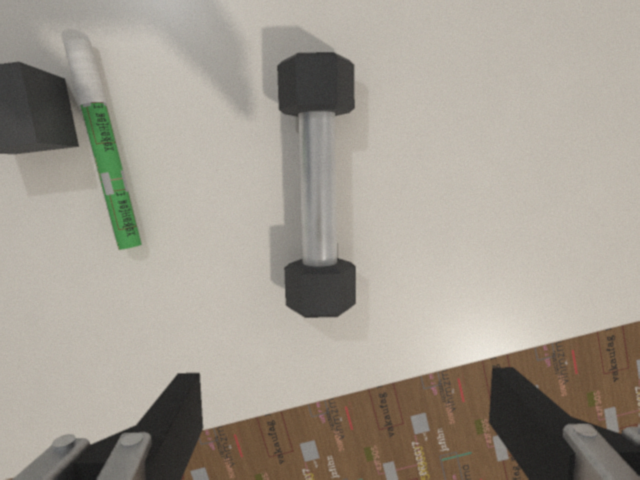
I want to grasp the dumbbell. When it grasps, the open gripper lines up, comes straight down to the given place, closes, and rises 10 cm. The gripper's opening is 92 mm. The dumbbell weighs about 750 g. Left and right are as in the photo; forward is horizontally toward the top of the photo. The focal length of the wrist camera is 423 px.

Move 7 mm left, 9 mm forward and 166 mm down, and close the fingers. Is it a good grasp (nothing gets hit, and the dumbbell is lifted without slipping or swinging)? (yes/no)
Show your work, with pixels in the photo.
Open fingertips: (251, 261) and (383, 259)
Their height above the table: 19 mm
Way in: clear.
The fingers overlap it by 24 mm from their tips.
Width at the pads: 49 mm
Once gripped, the pads press on it head-on.
Weight: about 750 g
Center of mass: (318, 190), 50 mm horizontally from the middle of where it's gripped
That's more twist than the pads can resist.
Answer: no
